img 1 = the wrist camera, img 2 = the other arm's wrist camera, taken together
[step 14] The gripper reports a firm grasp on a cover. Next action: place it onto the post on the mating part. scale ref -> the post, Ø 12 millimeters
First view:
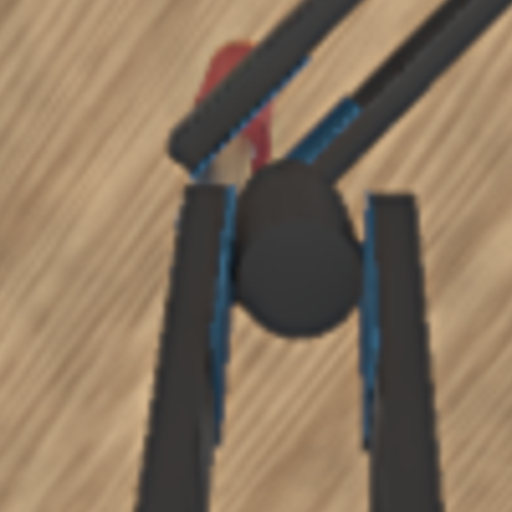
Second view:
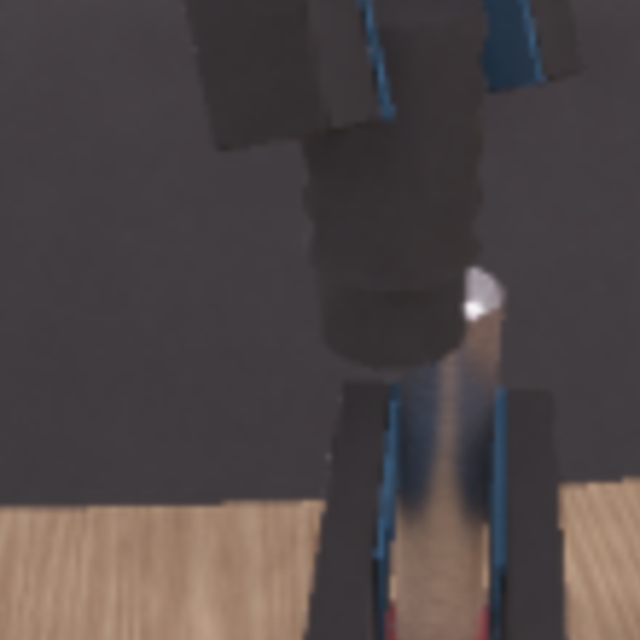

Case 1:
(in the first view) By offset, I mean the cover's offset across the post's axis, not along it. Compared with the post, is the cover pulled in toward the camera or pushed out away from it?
Pulled in
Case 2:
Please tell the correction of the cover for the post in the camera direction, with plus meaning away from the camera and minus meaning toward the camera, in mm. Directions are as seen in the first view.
+5.6 mm
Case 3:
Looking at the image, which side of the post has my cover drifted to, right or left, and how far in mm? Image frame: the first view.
Right, 12.7 mm
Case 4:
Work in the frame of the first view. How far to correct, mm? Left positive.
12.7 mm
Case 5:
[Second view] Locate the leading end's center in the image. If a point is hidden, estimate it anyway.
(393, 329)
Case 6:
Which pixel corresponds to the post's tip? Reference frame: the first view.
(209, 228)
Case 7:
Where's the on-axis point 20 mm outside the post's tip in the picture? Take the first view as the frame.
(201, 266)
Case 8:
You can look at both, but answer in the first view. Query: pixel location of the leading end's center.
(287, 205)
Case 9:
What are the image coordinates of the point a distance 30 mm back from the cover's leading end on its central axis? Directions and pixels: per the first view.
(297, 262)
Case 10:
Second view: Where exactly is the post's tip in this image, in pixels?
(453, 283)
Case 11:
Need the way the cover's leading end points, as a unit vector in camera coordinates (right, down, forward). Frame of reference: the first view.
[-0.11, -0.11, 0.99]
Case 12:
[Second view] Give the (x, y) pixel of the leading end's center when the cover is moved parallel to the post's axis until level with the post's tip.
(393, 333)
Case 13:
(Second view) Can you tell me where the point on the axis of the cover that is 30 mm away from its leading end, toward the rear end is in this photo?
(392, 76)
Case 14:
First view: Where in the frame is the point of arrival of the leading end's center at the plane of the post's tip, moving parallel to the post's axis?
(287, 204)
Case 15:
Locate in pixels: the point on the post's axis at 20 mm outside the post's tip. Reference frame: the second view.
(461, 127)
